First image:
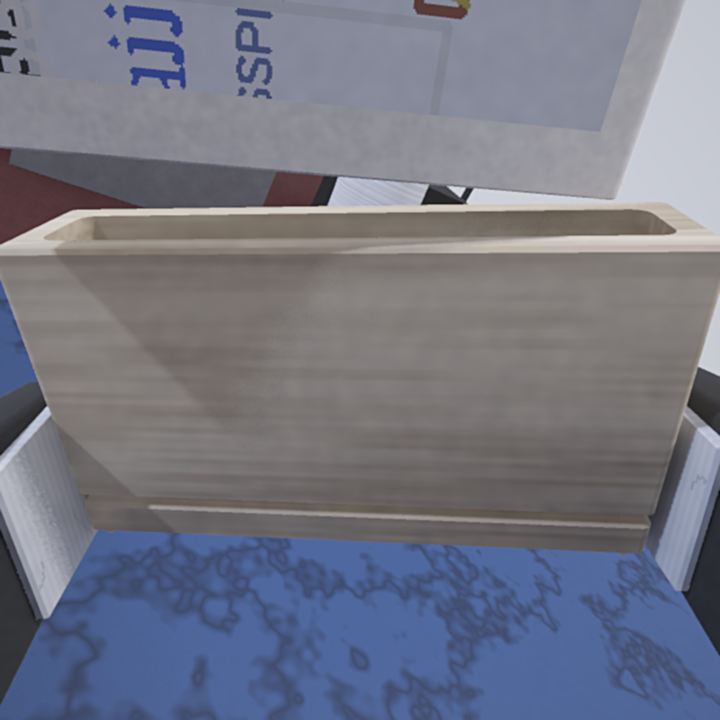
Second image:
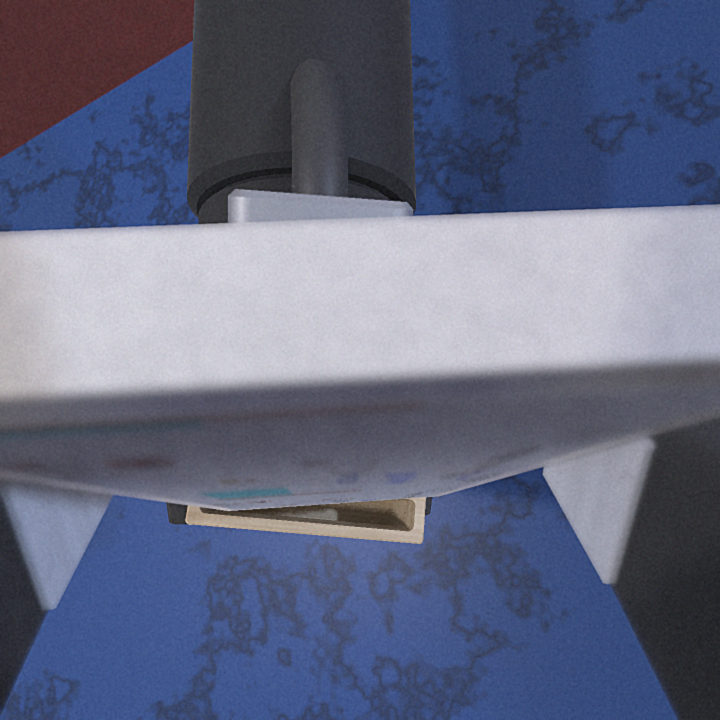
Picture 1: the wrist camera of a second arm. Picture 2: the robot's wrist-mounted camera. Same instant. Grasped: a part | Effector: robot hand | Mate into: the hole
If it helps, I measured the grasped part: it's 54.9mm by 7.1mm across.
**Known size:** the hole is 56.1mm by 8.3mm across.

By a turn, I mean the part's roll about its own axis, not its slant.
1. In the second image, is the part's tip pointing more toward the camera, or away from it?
away

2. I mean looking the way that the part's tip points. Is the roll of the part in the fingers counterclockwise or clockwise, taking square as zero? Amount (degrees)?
2° counterclockwise

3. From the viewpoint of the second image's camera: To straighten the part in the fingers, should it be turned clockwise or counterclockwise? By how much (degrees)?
2° clockwise
